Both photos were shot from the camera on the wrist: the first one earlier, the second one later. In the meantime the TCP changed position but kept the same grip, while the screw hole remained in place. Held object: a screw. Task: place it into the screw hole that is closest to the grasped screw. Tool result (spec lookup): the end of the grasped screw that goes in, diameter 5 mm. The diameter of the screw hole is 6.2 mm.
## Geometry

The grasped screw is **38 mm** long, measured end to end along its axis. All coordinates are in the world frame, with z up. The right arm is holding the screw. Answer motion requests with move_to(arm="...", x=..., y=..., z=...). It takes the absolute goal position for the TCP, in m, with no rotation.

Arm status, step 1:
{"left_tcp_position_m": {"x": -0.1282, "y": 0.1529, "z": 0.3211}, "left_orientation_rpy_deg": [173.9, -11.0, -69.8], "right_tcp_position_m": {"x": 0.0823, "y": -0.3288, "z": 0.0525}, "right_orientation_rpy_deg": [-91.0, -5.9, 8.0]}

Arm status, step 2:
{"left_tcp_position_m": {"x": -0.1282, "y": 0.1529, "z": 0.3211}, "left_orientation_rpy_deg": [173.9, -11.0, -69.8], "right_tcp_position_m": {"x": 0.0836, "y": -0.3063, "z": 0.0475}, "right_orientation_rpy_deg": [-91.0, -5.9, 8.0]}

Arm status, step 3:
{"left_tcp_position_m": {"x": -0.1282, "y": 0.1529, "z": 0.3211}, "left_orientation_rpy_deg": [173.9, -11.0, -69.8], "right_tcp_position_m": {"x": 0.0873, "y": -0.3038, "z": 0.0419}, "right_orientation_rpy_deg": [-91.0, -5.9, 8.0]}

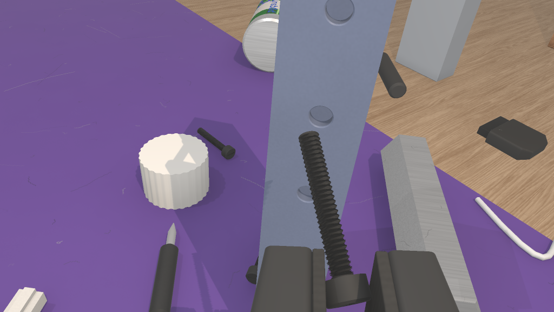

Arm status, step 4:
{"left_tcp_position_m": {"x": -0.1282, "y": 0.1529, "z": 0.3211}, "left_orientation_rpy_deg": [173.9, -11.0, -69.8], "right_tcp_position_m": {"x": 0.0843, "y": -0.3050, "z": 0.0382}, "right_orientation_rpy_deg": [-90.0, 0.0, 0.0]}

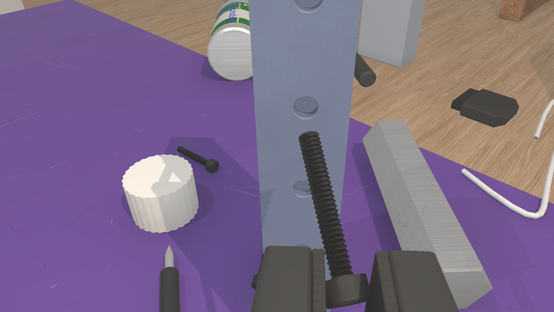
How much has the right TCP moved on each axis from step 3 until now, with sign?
{"x": -0.0030, "y": -0.0012, "z": -0.0037}

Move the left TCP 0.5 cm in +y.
move_to(arm="left", x=-0.1282, y=0.1579, z=0.3211)
